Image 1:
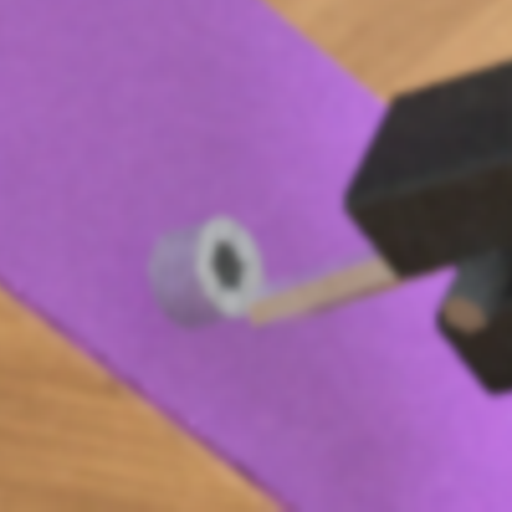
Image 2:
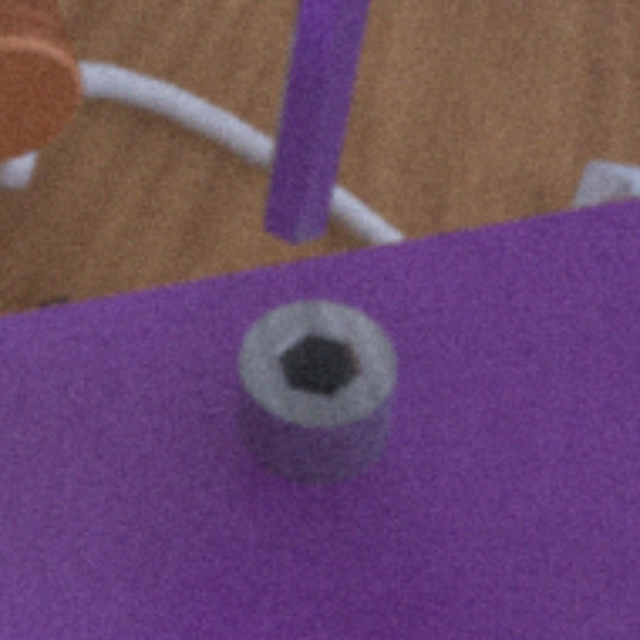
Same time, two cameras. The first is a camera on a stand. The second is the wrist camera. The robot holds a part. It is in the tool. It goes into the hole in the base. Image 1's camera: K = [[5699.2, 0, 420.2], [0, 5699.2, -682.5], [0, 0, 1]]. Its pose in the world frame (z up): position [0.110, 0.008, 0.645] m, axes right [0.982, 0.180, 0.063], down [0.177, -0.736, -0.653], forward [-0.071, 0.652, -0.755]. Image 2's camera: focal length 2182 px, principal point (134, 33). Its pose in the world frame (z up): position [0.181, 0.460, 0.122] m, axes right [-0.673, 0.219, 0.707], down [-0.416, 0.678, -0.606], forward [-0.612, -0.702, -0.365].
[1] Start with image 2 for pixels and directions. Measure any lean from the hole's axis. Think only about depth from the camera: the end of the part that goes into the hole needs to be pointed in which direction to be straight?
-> Away from the camera
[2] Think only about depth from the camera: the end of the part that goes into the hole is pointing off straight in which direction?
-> Toward the camera
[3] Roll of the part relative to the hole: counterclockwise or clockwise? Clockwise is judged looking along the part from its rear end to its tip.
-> Clockwise
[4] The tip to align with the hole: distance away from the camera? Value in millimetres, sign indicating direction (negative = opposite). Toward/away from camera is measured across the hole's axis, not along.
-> -7.6
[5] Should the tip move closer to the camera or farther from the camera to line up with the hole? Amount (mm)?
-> Closer, 7.6 mm
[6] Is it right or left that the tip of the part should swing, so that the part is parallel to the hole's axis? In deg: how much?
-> Right, 5 degrees
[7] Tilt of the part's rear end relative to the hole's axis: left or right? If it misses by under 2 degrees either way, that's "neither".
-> Right
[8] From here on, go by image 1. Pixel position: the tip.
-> (261, 311)
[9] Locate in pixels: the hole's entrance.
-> (229, 266)
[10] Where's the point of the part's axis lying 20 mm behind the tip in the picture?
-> (377, 269)
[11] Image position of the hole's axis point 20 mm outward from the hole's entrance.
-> (357, 229)
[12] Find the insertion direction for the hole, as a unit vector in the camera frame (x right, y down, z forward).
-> [-0.77, 0.31, 0.56]
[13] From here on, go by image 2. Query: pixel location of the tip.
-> (293, 222)
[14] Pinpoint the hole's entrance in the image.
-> (317, 362)
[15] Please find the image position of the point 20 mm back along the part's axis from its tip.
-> (328, 25)
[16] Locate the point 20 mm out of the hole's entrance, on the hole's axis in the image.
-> (329, 186)
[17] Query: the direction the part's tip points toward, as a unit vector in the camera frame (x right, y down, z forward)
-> [-0.08, 0.75, 0.66]
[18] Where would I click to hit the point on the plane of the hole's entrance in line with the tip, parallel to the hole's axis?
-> (290, 282)
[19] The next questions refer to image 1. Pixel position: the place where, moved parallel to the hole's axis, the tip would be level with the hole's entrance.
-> (215, 323)
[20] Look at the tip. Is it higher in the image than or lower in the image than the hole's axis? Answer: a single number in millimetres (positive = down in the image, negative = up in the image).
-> 6.0
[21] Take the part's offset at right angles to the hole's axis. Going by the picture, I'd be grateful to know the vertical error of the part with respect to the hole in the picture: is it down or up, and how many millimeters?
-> Down, 6.0 mm
